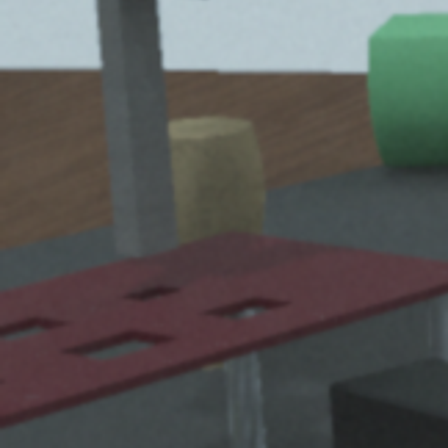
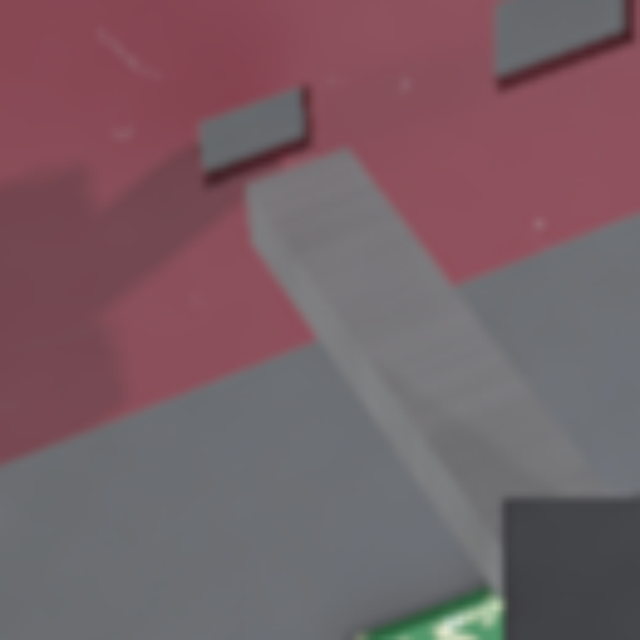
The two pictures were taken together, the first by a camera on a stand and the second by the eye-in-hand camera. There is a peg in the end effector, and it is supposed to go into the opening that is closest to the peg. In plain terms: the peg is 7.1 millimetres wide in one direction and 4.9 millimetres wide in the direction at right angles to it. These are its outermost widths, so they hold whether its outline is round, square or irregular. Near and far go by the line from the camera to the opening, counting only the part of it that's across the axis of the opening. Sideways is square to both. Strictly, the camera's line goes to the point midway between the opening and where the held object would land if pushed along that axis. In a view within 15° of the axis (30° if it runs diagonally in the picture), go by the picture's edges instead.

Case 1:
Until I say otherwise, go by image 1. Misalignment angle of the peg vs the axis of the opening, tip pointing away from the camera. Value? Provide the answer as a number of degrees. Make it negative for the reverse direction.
0
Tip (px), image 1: [147, 250]
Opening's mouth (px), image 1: [151, 293]
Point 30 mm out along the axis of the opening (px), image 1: [132, 86]
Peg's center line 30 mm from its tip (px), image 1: [130, 43]
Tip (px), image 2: [299, 195]
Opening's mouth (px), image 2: [257, 137]
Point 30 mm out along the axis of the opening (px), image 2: [481, 441]
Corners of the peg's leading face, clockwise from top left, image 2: [245, 185], [347, 147], [351, 204], [251, 242]
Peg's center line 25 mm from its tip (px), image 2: [488, 455]
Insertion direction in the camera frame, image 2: [-0.48, -0.64, 0.60]
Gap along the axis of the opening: 6.2 mm
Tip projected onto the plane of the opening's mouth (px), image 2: [257, 137]
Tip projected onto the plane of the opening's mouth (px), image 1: [151, 292]
